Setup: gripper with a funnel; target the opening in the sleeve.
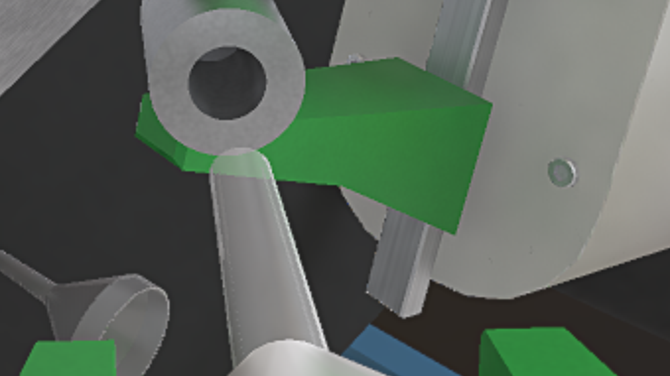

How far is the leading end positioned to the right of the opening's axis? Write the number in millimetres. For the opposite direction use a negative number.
-1.5
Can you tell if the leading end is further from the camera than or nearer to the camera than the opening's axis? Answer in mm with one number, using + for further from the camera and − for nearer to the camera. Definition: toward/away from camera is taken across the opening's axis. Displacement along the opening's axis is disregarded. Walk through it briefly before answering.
Leading end at (240, 173), opening at (227, 83)
Gap along the axis ≈ 17.6 mm
Pushed straight in, it lands at (223, 112)
Its miss has a component of 27.2 px further from the camera
Scale that way ≈ 7.42 px/mm
Offset = 27.2 / 7.42 = 3.7 mm
=> 3.7
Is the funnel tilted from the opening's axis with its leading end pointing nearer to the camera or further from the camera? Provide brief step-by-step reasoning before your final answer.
If it were straight, the funnel would be seen about 26° from end-on
It's seen about 35° from end-on
Its tail end leans 35 - 26 = 9° further from the camera, so its leading end points nearer to the camera
=> Nearer
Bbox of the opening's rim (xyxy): [188, 46, 266, 120]
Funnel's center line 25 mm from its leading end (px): (274, 329)
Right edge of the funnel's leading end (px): (270, 166)
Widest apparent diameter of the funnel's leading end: 62 px
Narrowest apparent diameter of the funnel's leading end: 52 px
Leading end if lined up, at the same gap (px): (245, 140)
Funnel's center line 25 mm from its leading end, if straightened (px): (274, 295)
